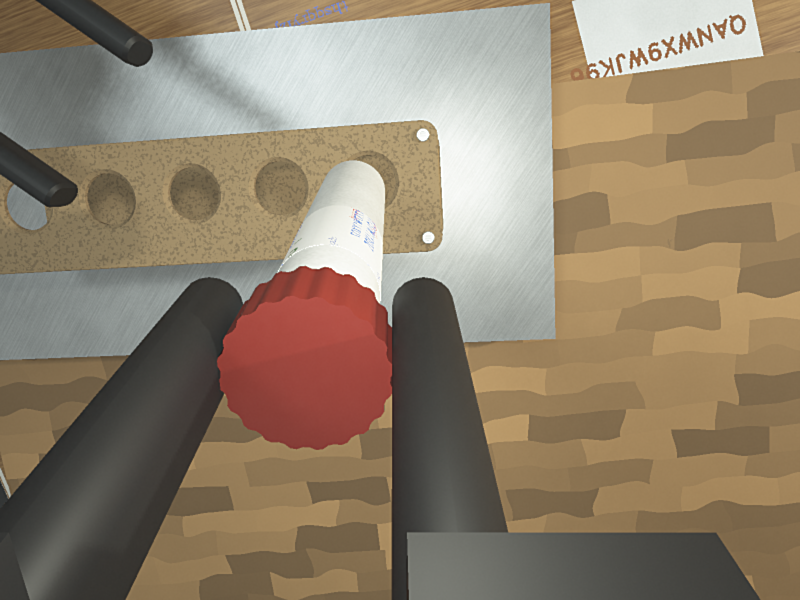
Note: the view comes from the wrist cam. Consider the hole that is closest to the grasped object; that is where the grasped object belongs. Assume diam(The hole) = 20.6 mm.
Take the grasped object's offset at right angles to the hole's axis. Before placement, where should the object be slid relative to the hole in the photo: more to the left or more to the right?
It should be slid more to the left.
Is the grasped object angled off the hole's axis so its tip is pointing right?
no
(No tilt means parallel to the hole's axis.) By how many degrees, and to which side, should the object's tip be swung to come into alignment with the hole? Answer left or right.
5 degrees, right
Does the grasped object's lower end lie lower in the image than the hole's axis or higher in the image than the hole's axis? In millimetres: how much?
lower, 2.8 mm
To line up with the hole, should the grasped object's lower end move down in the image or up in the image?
up
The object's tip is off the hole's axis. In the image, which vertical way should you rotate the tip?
Down
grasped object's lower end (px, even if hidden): x=353, y=191
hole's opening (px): x=368, y=182
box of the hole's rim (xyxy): [341, 154, 394, 209]
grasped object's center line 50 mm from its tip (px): x=341, y=240
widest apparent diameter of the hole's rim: 55 px
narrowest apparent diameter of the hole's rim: 53 px
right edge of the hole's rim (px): x=394, y=182
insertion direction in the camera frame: [0.09, -0.18, 0.98]
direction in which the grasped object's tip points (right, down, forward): [0.00, -0.38, 0.92]
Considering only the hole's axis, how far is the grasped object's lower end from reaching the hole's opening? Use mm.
Can't tell exactly from nearly end-on: roughly 39 to 63 mm. A look from the side would settle it.
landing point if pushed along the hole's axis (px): x=372, y=190
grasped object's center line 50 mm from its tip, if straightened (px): x=320, y=193
